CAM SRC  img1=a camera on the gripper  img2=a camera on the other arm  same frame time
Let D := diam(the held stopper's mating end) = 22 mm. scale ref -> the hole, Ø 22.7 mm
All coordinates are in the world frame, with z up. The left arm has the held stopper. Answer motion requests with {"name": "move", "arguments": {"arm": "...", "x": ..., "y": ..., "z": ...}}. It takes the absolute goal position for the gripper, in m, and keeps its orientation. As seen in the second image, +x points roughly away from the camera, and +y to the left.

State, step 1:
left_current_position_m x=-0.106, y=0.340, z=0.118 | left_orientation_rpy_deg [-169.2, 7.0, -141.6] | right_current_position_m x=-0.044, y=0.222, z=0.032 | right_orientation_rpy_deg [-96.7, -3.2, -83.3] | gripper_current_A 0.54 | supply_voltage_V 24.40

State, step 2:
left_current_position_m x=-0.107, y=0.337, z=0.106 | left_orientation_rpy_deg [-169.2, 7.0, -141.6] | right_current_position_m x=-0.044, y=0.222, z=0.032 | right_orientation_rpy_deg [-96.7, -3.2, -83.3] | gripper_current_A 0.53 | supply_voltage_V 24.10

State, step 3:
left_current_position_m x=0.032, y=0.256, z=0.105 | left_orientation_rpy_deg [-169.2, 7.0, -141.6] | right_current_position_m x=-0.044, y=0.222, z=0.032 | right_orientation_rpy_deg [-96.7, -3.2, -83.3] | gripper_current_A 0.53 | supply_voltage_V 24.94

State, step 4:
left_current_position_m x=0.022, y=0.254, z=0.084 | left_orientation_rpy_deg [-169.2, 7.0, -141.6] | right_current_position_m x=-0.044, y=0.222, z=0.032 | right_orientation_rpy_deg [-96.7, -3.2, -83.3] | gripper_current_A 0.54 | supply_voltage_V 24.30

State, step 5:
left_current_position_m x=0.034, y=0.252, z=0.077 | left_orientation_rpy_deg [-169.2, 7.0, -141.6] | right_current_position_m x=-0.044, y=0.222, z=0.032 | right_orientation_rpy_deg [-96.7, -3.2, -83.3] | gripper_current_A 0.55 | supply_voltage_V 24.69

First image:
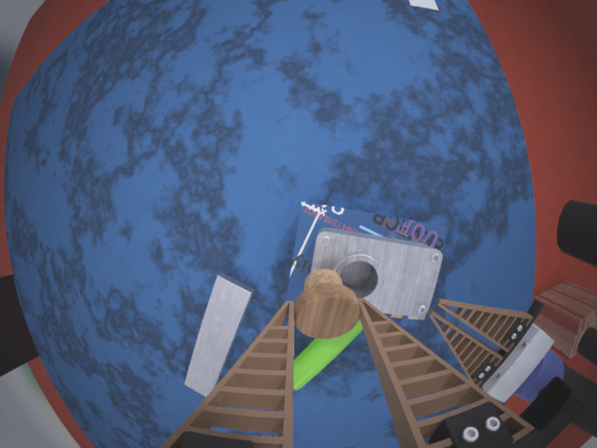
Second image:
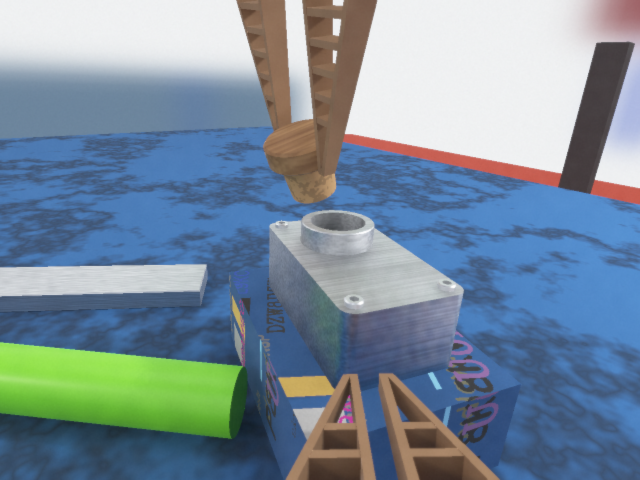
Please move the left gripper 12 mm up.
{"name": "move", "arguments": {"arm": "left", "x": 0.034, "y": 0.252, "z": 0.089}}
